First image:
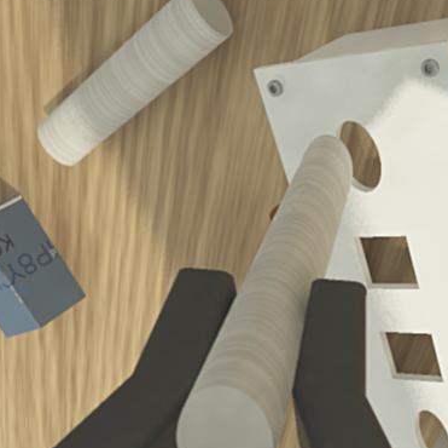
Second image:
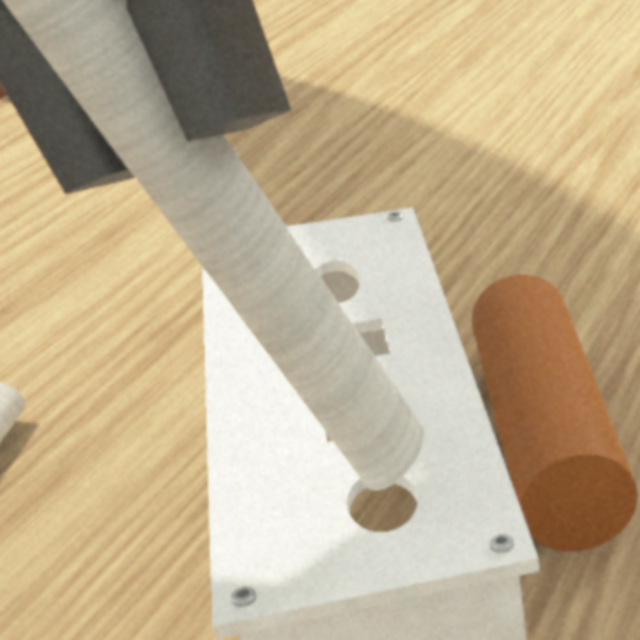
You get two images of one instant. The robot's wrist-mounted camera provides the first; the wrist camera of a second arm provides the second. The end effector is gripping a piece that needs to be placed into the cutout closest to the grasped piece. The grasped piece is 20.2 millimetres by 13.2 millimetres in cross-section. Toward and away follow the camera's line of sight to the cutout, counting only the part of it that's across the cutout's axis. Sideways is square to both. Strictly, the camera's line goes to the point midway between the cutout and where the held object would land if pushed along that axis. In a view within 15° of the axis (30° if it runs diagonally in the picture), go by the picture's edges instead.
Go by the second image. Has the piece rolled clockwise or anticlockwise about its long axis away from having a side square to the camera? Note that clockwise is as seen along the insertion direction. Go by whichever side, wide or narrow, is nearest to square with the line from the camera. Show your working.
Across its leading end, its midline runs from (362,463) to (423,442)
Square to the camera, that would run from (363,473) to (421,432)
So it's rolled about 29° clockwise
Answer: clockwise
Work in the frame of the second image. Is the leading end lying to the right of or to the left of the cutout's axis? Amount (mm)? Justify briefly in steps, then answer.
Leading end at (392,452), cutout at (381,500)
Gap along the axis ≈ 10.6 mm
Pushed straight in, it lands at (400,498)
Its miss has a component of 18.5 px to the right
Scale that way ≈ 5.28 px/mm
Offset = 18.5 / 5.28 = 3.5 mm
Answer: 3.5 mm right
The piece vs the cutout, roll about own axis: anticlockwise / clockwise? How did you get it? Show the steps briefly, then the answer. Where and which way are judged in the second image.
Across its leading end, its midline runs from (362,463) to (423,442)
Matched to the cutout, that would run from (362,469) to (423,436)
So it's rolled about 17° clockwise
Answer: clockwise
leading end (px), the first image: (327,172)
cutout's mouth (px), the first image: (358,157)
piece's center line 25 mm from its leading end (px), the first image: (312,211)
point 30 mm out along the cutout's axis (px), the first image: (300,204)
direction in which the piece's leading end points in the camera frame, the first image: [0.03, -0.44, 0.90]
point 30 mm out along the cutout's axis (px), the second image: (357,367)
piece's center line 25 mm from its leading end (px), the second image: (321,353)
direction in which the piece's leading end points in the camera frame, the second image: [0.40, 0.72, 0.57]
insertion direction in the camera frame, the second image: [0.04, 0.83, 0.56]
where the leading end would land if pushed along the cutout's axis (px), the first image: (346,156)
